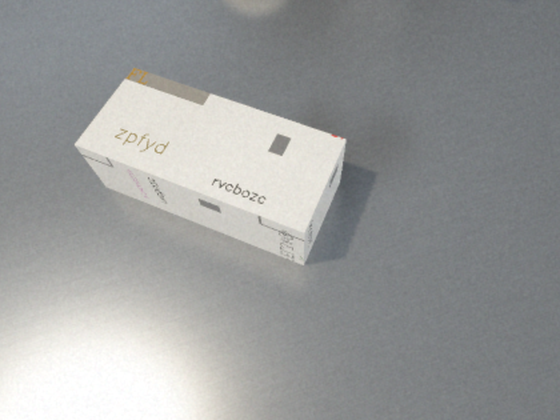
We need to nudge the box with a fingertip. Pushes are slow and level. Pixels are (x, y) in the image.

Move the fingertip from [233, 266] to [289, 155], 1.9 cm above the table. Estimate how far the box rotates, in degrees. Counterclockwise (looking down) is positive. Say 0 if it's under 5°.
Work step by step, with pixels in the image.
In the image, it goes mostly up.
The center of mass is at [217, 165].
The push's line passes right of the center of mass.
Pushing up, right of the center of mass, turns it counterclockwise.
Answer: 43
